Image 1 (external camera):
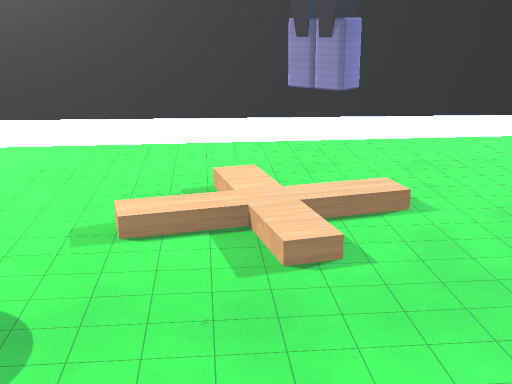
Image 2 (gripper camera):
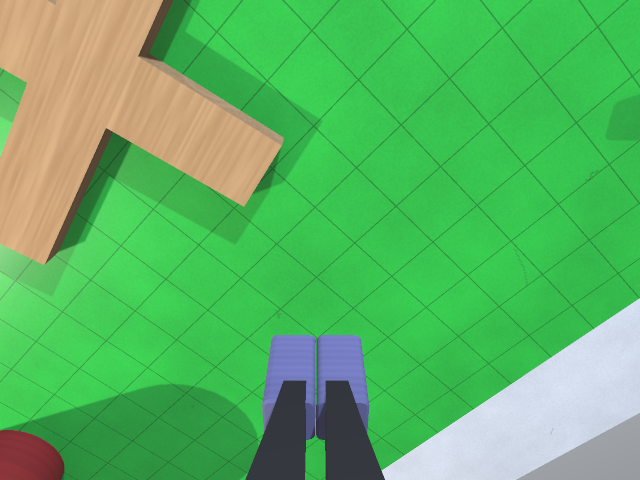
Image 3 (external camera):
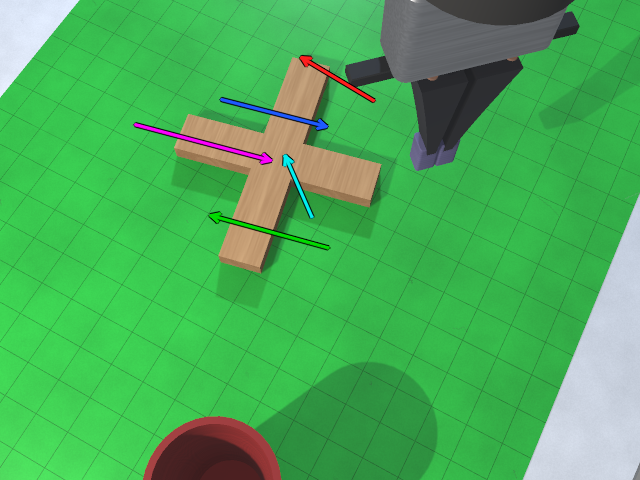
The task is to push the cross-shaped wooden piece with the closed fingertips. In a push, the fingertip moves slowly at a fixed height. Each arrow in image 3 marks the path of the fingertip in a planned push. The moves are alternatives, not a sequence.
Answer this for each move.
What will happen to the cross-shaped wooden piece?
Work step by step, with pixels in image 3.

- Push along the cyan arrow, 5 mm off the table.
Center of mass: [277, 160]
Path: [311, 216] to [285, 156]
Looking along the push, its line passes 6 mm right of the center of mass.
Pushing on the right turns it counterclockwise.
Answer: It slides, and turns counterclockwise by about 10° (seen from above).

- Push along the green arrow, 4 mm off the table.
Center of mass: [277, 160]
Path: [328, 247] to [211, 215]
Looking along the push, its line passes 48 mm left of the center of mass.
Pushing on the left turns it clockwise.
Answer: It slides, and turns clockwise by about 35° (seen from above).

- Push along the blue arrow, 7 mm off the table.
Center of mass: [277, 160]
Path: [221, 99] to [326, 126]
Looking along the push, its line passes 31 mm left of the center of mass.
Pushing on the left turns it clockwise.
Answer: It slides, and turns clockwise by about 35° (seen from above).
